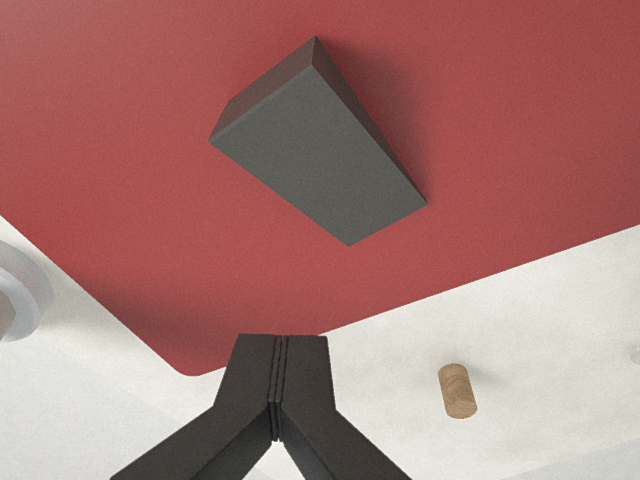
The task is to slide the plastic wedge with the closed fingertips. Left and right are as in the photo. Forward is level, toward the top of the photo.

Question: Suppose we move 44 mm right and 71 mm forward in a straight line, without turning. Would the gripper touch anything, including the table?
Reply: No
